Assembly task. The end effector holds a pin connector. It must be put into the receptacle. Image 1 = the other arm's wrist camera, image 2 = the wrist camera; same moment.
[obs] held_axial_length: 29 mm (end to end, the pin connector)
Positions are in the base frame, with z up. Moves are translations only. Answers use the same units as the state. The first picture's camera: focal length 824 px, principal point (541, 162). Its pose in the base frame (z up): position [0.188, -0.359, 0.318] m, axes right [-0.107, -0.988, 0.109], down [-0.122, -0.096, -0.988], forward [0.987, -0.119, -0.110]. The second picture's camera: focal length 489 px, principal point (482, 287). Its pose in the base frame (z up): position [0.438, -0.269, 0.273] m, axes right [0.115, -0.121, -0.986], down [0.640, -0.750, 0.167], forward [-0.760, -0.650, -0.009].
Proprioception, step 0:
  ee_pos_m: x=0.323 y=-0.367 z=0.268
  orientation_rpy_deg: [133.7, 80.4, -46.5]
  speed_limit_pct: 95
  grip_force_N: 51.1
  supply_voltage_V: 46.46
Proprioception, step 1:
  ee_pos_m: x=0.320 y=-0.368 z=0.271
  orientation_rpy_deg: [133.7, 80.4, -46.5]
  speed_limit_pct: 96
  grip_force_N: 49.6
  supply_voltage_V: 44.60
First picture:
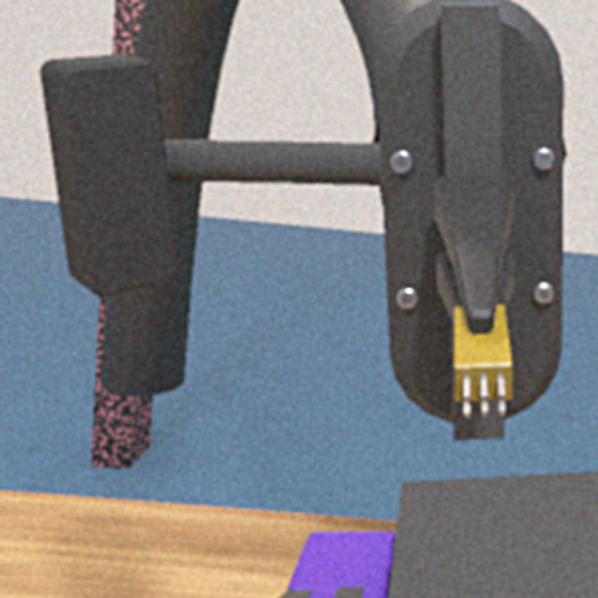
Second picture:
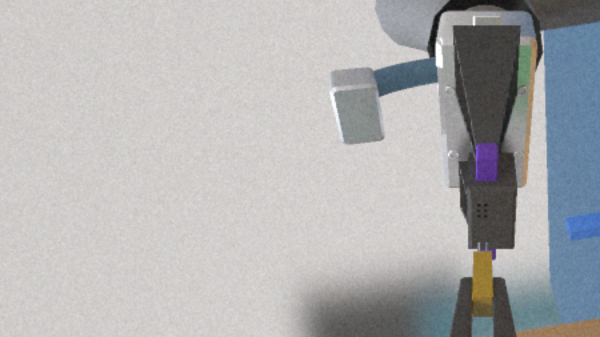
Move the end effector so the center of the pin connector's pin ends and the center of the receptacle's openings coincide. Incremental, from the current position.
x=-0.024 y=0.000 z=-0.003
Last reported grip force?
49.6 N
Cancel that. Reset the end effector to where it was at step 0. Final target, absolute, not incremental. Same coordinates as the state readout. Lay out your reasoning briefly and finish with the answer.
Now at x=0.320 y=-0.368 z=0.271
Move by x=0.003 y=0.001 z=-0.003
x: 0.320 + 0.003 = 0.323
y: -0.368 + 0.001 = -0.367
z: 0.271 - 0.003 = 0.268
=> x=0.323 y=-0.367 z=0.268
